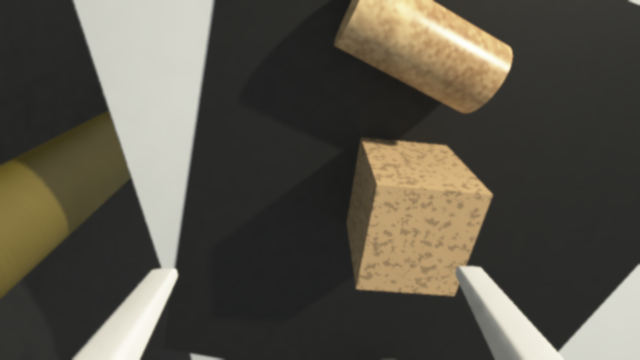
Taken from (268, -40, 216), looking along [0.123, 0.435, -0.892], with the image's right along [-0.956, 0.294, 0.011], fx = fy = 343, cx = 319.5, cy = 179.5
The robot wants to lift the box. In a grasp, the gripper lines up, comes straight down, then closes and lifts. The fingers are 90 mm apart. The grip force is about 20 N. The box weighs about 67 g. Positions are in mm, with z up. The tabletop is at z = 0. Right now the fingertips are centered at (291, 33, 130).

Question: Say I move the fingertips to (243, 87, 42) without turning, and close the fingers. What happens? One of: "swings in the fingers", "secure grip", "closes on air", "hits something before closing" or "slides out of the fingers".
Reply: secure grip

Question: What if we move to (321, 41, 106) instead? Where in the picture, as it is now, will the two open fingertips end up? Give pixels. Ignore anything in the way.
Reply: (139, 265) and (360, 263)

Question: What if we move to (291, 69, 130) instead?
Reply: (224, 345) and (467, 342)
